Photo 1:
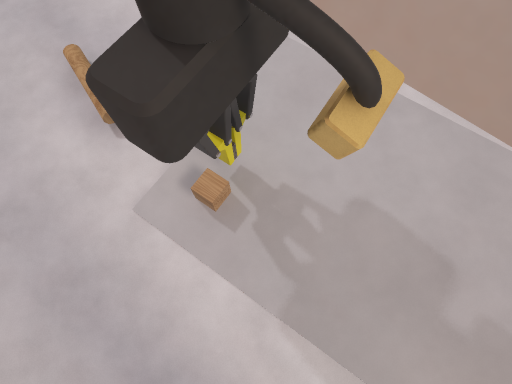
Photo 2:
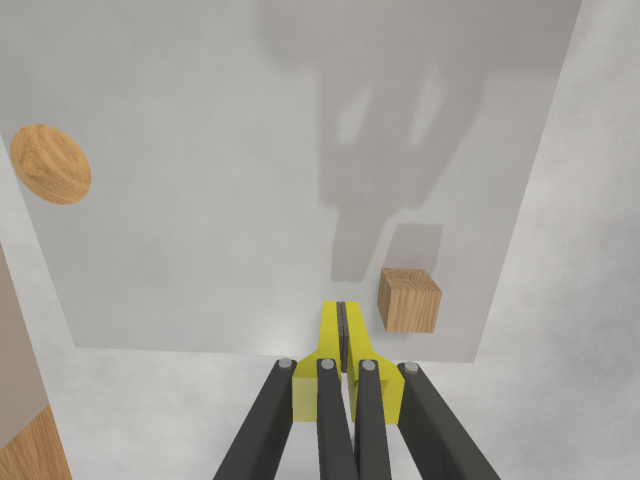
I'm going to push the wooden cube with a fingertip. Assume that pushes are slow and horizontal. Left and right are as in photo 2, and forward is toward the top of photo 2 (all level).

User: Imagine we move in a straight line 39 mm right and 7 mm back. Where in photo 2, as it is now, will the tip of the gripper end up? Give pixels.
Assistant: (412, 330)

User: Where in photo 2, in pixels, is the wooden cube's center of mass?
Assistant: (406, 299)

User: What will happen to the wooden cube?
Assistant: It slides, and turns counterclockwise by about 35° (seen from above).

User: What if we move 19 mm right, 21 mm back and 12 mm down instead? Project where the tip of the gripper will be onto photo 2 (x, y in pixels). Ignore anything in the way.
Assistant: (369, 337)
